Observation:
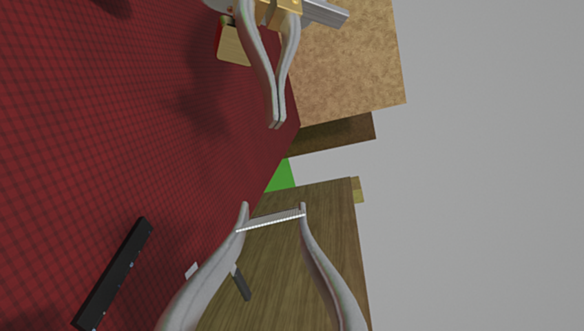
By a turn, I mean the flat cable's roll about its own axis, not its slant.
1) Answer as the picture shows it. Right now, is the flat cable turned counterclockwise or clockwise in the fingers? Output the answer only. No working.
Counterclockwise
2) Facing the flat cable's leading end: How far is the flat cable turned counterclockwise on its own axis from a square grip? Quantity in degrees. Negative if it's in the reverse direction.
-14
